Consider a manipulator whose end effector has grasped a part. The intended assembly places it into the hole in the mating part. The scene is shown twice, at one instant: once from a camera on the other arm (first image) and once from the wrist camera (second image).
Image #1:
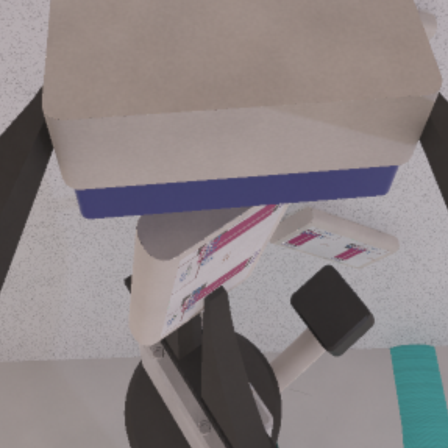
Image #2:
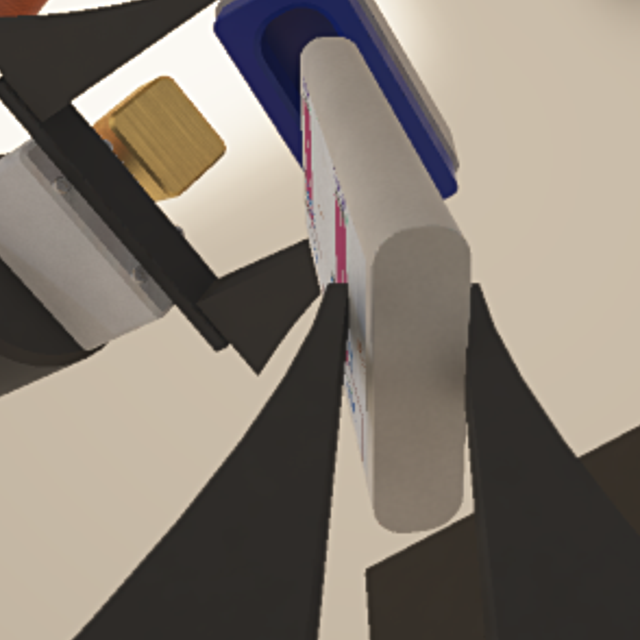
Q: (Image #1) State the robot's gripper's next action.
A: Tilt the part's back end 6 deg right and 6 deg closer to the camera, pivoting on its tip. Turn it 30 deg counterclockwise, as seen from its back end. Then slide it straight in.
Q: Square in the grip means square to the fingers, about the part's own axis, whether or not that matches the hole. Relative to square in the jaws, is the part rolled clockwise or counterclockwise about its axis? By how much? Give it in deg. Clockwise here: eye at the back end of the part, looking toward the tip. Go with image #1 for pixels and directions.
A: 0 deg
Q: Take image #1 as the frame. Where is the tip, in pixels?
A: (227, 191)
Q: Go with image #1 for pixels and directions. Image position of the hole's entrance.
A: (231, 143)
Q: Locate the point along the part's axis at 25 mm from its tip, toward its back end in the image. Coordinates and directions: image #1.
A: (215, 226)
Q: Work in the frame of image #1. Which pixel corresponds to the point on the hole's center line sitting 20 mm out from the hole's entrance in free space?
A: (228, 188)
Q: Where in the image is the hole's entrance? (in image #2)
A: (339, 111)
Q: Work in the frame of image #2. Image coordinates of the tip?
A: (331, 142)
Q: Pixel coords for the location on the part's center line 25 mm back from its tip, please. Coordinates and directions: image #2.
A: (347, 186)
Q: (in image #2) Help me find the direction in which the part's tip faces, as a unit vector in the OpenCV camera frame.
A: [-0.20, -0.35, 0.91]
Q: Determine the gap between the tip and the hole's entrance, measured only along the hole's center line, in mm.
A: 18.3
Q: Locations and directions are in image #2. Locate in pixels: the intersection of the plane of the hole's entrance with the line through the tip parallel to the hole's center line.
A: (334, 116)
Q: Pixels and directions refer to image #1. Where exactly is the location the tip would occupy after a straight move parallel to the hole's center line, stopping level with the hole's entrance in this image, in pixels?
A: (230, 150)
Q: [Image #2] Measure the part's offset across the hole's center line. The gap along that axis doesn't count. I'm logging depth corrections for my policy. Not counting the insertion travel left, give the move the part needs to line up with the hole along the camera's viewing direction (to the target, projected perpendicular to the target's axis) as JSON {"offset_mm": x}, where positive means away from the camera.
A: {"offset_mm": -1.3}
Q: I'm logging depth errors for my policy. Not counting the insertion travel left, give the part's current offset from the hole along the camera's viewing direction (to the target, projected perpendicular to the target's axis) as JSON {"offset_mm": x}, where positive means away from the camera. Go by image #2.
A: {"offset_mm": 1.3}
